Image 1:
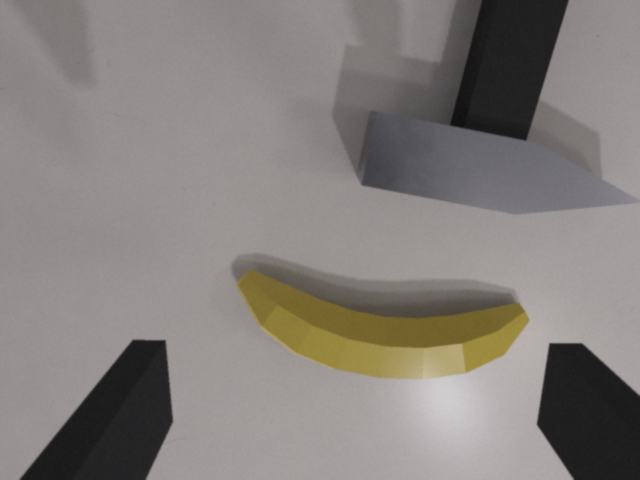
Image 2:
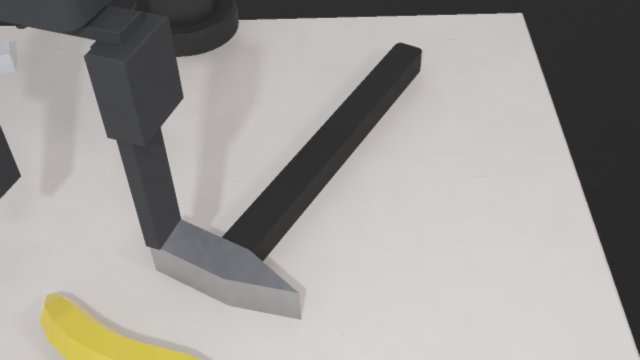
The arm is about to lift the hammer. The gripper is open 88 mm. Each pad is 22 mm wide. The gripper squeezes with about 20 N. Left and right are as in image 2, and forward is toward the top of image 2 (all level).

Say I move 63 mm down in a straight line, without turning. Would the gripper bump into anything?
No.
